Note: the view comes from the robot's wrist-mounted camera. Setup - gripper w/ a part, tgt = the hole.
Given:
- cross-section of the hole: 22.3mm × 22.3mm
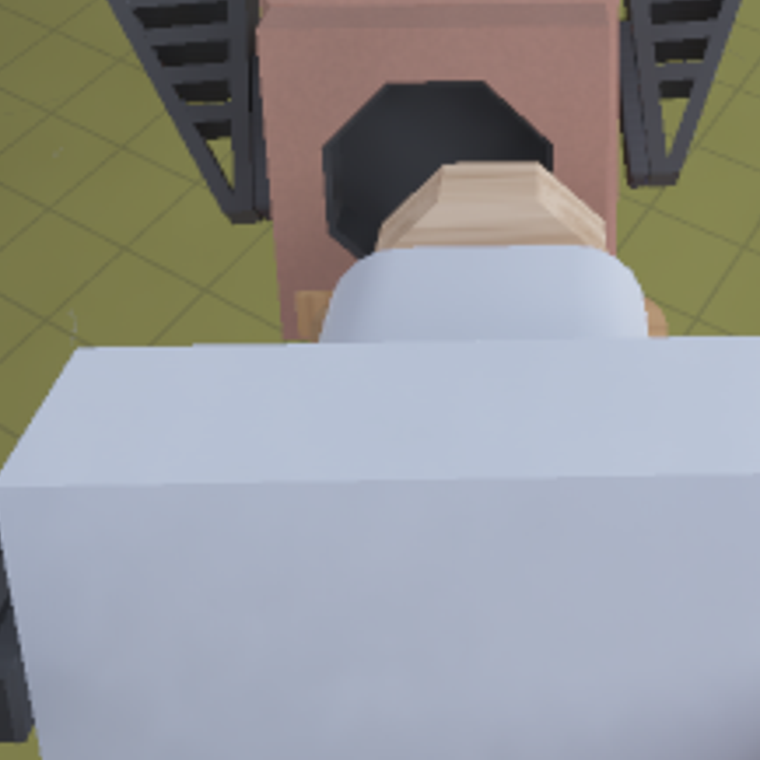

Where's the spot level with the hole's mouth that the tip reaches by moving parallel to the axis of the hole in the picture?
x=496, y=233
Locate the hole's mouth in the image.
x=439, y=189
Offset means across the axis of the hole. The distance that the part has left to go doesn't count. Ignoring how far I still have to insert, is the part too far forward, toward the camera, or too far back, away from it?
It's too far back.
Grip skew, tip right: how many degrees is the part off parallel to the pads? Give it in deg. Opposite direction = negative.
0
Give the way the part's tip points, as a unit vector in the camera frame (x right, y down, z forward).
[0.00, -0.34, 0.94]
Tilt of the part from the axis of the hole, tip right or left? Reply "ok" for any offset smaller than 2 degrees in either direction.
ok
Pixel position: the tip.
x=494, y=259
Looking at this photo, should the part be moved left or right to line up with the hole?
It should be moved left.
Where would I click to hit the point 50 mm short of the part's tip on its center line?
x=471, y=595
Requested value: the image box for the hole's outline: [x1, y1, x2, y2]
[329, 88, 546, 285]
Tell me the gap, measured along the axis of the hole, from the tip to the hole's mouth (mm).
6 mm
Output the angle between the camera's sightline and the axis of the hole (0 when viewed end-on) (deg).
24 degrees
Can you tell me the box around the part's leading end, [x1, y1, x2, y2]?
[389, 163, 598, 350]
